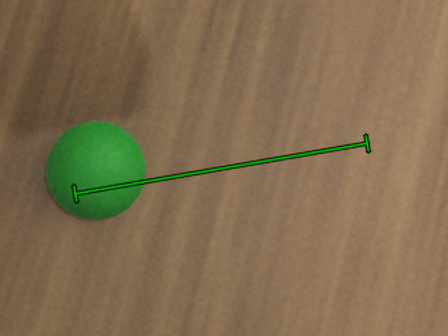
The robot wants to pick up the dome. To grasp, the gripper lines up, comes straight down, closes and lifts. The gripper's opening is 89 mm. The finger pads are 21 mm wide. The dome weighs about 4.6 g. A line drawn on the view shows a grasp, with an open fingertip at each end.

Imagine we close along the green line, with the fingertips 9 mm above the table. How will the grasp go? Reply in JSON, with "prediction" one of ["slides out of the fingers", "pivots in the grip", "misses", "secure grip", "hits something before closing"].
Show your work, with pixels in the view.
Open fingertips: (75, 193) and (367, 143)
Way in: a finger hits the dome at (69, 161).
Answer: {"prediction": "hits something before closing"}
